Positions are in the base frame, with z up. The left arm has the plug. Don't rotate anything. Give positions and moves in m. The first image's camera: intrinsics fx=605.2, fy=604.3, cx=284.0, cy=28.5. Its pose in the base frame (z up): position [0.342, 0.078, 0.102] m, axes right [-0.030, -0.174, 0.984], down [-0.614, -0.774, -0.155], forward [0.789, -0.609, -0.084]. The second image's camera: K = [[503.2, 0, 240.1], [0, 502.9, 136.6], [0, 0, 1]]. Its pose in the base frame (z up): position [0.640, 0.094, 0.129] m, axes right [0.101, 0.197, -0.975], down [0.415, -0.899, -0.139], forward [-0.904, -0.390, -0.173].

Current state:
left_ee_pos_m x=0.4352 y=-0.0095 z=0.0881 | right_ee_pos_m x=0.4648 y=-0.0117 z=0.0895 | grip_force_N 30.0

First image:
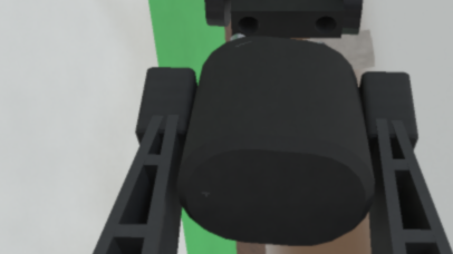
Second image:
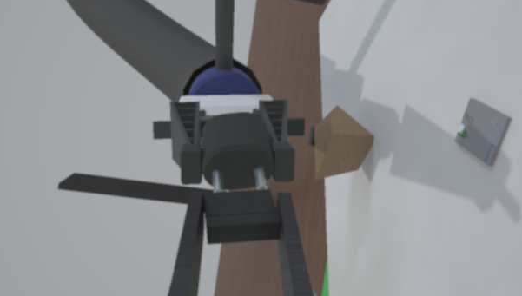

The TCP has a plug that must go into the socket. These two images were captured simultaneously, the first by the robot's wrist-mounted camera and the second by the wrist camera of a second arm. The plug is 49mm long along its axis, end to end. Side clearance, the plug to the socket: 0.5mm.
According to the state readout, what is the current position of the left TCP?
x=0.4352 y=-0.0095 z=0.0881
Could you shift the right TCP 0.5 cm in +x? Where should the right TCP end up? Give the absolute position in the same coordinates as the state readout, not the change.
x=0.4698 y=-0.0117 z=0.0895
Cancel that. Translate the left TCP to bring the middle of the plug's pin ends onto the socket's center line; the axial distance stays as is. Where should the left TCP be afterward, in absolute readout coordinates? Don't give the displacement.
x=0.4352 y=-0.0096 z=0.0903
